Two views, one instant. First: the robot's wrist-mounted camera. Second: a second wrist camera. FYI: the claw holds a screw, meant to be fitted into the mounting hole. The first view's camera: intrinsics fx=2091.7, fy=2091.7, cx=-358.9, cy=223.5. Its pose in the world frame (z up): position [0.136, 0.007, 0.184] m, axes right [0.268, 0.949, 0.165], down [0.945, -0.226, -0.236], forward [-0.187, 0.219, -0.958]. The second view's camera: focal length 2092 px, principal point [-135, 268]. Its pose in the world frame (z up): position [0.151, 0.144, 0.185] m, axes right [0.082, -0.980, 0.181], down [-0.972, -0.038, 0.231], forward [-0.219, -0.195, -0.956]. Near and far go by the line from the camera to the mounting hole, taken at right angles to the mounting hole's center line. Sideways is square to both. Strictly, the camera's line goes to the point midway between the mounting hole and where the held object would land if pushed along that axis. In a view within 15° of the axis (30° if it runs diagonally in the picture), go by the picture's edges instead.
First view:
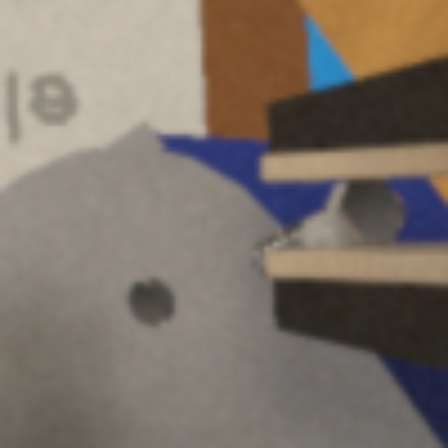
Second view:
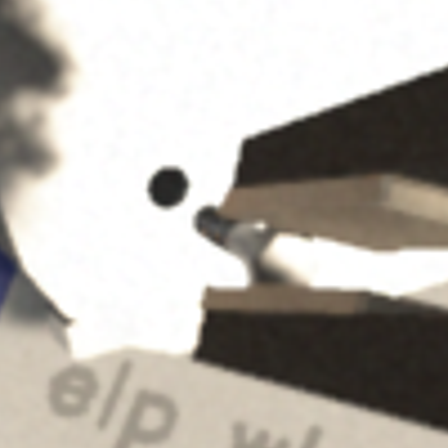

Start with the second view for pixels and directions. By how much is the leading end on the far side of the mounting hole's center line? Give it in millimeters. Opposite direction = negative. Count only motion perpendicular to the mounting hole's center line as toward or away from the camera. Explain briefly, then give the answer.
The second view: leading end at [207, 220], mounting hole at [168, 187]
The first view: leading end at [267, 259], mounting hole at [151, 302]
Let g be the gap along the axis, d the offset away from the second view's camera, and s the offset downward in the second view
s ≈ 0.6 mm
In the second view it looks 3.8 mm out along the axis: 0.37 g + 0.93 d = 3.8
In the first view it looks 9.3 mm out along the axis: 0.44 g - 0.71 d + 0.55 s = 9.3
Solving: g = 16.4 mm, d = -2.5 mm
Answer: -2.5
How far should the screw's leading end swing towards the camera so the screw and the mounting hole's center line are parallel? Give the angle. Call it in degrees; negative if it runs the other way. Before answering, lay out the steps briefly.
Leading end at [207, 220]
10 mm back along its center line: [254, 248]
If it were straight, that would be at [255, 249]
The difference has a component of 1.0 px nearer to the camera
At about 12.91 px/mm, that's 1.0 / 12.91 = 0.1 mm
Its back end leans asin(0.1 / 10) = 1° that way, so its leading end points further from the camera
Answer: +1
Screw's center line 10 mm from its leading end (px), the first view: [331, 229]
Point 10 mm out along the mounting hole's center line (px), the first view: [201, 277]
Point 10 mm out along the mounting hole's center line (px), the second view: [208, 212]
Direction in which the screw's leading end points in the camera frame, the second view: [-0.18, -0.22, 0.96]
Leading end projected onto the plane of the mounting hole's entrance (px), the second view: [140, 179]
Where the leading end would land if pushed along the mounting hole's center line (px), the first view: [180, 302]
